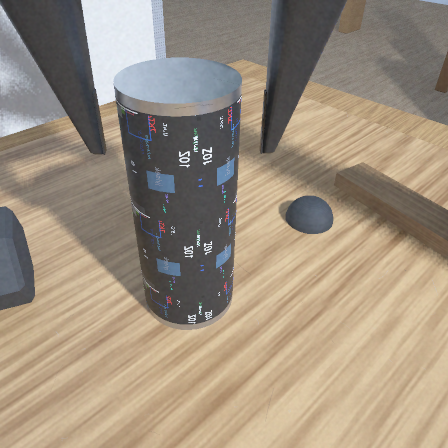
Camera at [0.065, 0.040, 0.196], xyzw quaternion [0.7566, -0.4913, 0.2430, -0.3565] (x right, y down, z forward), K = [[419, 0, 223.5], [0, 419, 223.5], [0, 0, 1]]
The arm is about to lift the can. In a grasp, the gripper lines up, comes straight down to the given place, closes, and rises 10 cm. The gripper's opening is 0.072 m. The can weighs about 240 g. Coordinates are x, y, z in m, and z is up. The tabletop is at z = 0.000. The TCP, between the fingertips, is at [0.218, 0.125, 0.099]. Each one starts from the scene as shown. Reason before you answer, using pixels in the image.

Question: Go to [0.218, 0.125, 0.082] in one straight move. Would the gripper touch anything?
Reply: Path of the gripper's tip: [183, 152] to [185, 182]
Height above the table: 0.099 m to 0.082 m
Nothing is in the way.
Answer: No

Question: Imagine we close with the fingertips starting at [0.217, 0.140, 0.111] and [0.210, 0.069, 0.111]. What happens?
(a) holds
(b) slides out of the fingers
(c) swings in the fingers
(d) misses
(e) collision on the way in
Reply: Open fingertips: [151, 123] and [299, 164]
Their height above the table: 0.111 m
Way in: a finger hits the can at [149, 72].
Answer: e
